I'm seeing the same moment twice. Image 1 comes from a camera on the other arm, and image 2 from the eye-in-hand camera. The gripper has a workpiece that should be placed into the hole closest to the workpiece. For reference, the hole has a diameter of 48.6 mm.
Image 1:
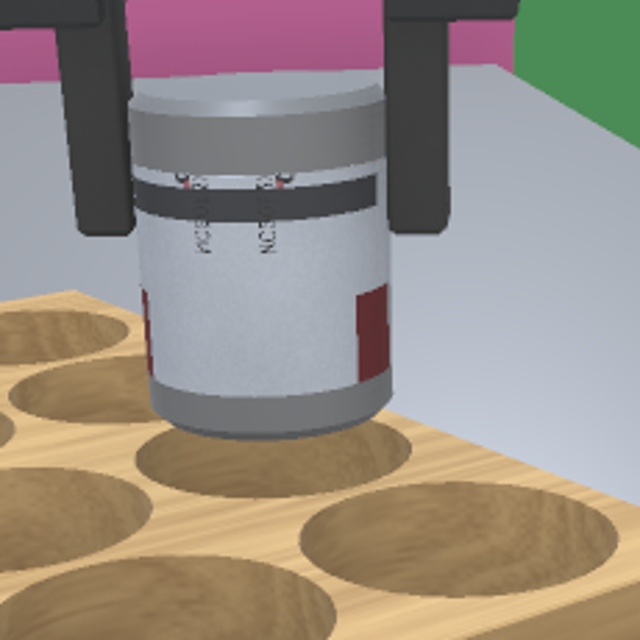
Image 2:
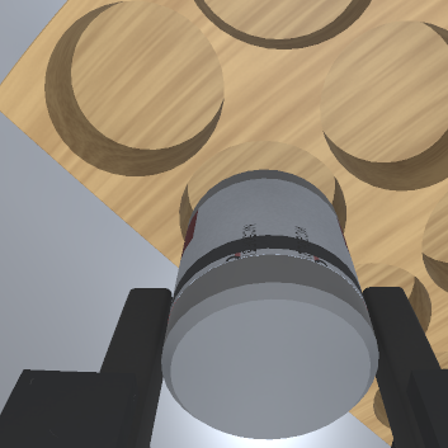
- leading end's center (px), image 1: (272, 406)
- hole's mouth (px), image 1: (273, 451)
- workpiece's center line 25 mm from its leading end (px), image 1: (265, 263)
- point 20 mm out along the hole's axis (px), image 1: (268, 339)
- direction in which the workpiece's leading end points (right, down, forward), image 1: [0.03, 0.91, 0.42]
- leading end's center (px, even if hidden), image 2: (263, 237)
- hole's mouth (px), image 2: (263, 220)
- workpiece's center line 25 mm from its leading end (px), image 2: (266, 290)
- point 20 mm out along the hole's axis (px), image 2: (265, 257)
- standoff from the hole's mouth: 8 mm
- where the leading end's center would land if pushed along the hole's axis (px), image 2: (263, 224)
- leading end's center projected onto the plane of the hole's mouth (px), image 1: (274, 449)
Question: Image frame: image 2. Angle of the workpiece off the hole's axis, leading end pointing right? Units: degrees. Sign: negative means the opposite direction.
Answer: -0.1
